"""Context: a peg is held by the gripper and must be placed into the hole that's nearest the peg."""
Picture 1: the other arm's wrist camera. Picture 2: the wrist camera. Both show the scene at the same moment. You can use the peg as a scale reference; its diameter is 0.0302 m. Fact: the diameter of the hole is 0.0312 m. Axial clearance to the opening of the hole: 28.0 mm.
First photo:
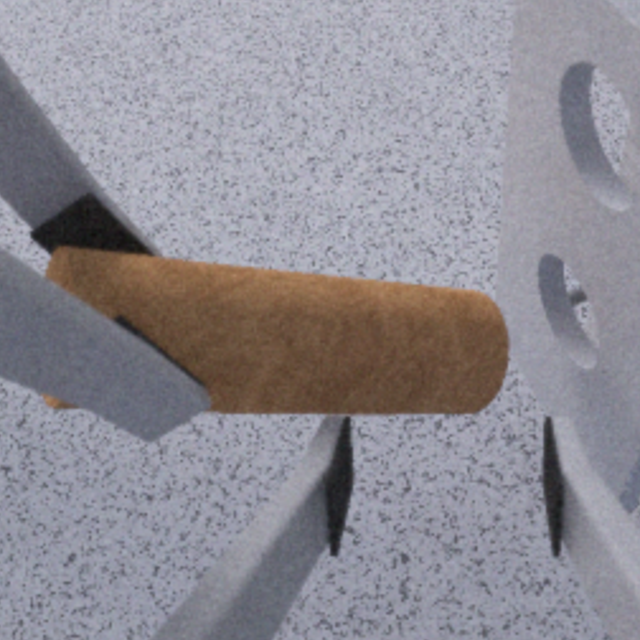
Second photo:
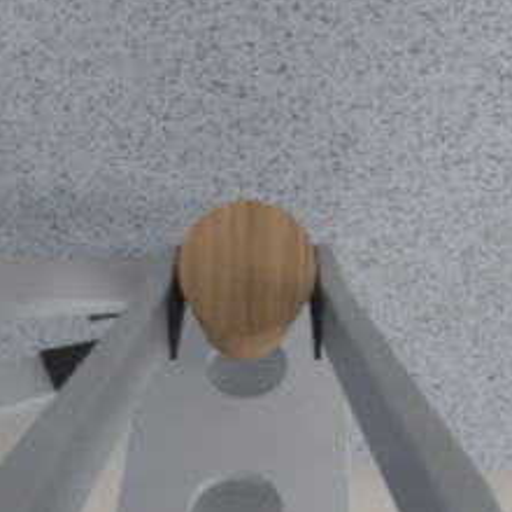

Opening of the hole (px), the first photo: (567, 312)
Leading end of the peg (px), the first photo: (467, 351)
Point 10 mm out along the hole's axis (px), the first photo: (532, 326)
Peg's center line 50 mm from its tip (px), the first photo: (284, 342)
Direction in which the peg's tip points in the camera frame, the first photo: [0.78, 0.10, 0.62]
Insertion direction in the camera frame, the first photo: [0.90, -0.33, 0.27]
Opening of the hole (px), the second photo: (246, 364)
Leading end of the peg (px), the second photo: (244, 318)
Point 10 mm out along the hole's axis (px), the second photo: (245, 348)
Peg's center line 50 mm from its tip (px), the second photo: (245, 298)
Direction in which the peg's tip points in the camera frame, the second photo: [-0.02, 0.39, 0.92]
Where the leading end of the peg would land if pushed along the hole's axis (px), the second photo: (245, 364)
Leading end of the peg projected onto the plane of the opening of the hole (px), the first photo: (567, 311)

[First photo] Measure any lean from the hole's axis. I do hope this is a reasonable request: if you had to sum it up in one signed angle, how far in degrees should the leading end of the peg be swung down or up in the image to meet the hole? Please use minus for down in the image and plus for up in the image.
+18°

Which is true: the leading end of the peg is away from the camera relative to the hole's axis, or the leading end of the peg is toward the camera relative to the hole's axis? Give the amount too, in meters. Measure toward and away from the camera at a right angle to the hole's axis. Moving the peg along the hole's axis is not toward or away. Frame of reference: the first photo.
Toward, 0.0004 m

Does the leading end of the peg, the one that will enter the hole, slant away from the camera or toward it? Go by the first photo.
away
